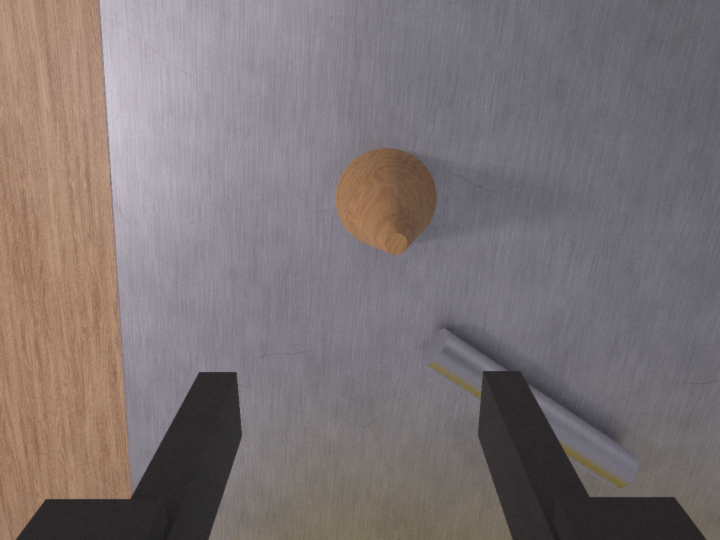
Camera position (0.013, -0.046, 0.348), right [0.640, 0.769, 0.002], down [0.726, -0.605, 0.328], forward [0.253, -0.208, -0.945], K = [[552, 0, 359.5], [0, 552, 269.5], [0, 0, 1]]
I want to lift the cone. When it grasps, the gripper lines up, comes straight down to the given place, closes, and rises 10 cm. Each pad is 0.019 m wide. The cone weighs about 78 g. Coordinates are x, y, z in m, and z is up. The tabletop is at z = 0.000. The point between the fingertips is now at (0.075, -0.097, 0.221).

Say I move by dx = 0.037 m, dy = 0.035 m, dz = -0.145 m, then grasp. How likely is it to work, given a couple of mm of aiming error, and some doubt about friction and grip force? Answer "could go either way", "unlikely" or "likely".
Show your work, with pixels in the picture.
Open fingertips: (395, 255) and (518, 255)
Their height above the table: 0.076 m
Way in: a finger hits the cone at (396, 253).
Answer: unlikely

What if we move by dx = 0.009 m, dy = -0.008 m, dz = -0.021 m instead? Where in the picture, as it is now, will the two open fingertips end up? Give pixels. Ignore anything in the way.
(255, 399) and (460, 399)

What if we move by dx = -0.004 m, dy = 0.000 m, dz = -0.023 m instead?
(247, 352) and (456, 351)
